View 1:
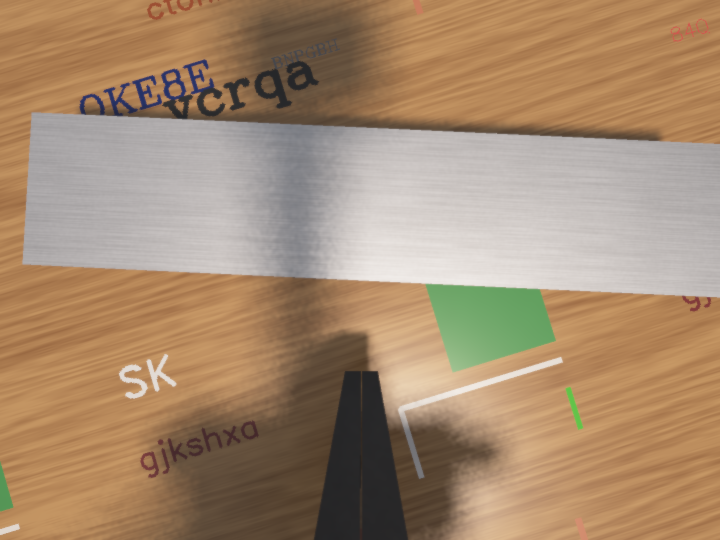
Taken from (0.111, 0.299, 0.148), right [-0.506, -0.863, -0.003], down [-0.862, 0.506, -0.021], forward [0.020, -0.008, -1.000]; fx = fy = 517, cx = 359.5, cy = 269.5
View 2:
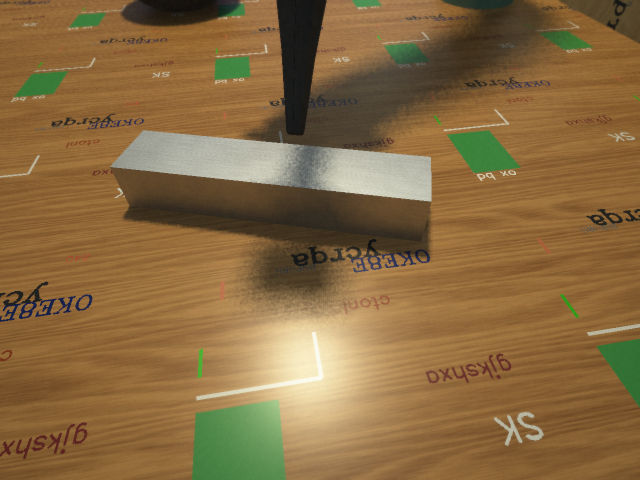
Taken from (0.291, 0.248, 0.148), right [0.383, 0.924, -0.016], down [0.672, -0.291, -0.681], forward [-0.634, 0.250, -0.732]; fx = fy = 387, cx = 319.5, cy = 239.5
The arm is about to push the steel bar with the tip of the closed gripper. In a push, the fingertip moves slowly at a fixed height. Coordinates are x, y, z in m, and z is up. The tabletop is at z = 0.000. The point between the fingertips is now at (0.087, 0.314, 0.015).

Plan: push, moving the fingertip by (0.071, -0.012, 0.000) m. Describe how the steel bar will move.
It slides, and turns clockwise by about 30° (seen from above).

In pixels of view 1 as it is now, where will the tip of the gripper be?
(262, 131)

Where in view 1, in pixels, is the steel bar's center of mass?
(375, 212)

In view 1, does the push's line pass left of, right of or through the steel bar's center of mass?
Left of it
